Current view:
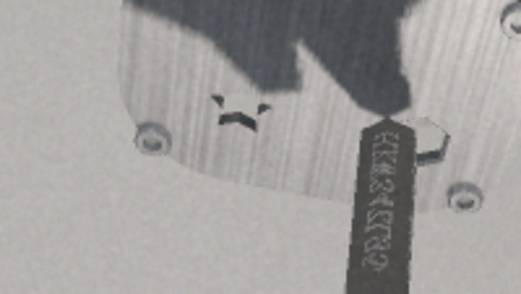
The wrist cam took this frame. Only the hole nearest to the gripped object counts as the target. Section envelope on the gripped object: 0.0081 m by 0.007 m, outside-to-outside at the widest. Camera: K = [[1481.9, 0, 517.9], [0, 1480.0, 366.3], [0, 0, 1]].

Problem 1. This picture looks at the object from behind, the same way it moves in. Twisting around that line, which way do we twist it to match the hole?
Clockwise.
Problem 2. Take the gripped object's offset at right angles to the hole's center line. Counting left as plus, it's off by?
4 mm
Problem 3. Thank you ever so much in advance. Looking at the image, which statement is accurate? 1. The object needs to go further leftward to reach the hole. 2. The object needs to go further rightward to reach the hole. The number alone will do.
2
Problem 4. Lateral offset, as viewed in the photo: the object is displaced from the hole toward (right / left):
Left
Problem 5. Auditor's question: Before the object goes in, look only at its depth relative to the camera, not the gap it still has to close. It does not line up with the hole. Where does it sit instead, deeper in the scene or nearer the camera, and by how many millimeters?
Nearer the camera, 6 mm
